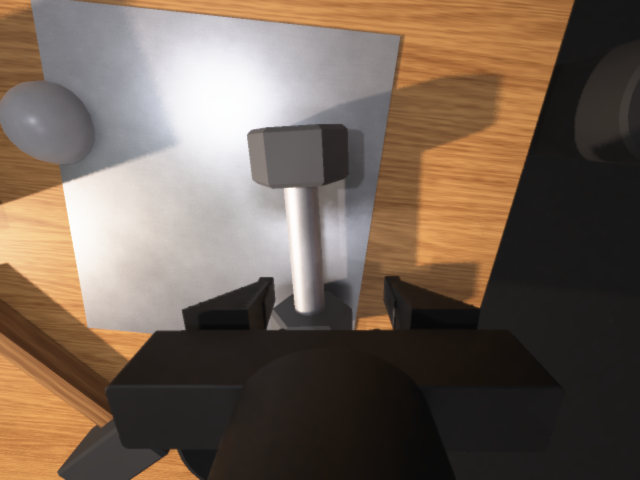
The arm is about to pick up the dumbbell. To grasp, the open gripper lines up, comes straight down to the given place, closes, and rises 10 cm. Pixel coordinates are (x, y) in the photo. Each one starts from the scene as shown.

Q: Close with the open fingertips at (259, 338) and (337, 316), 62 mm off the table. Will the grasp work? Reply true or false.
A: false

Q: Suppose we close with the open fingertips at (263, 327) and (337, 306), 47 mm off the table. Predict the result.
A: It slips out of the fingers as they lift.

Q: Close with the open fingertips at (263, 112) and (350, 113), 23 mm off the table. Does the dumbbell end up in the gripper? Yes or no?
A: No

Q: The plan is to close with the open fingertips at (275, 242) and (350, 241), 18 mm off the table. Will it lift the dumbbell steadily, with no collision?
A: Yes.

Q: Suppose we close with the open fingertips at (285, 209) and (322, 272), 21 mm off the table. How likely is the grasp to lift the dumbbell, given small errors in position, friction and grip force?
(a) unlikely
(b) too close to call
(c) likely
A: a

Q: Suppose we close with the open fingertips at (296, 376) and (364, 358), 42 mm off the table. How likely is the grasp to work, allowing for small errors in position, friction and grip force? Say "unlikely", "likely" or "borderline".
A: unlikely
